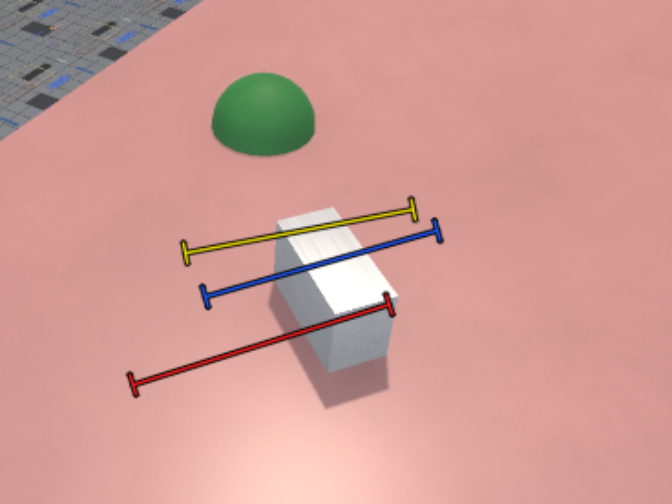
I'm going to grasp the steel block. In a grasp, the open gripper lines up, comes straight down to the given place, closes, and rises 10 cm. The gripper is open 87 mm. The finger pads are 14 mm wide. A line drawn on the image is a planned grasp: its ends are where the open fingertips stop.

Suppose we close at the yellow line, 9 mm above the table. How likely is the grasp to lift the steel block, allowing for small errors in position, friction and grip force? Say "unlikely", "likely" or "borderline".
unlikely
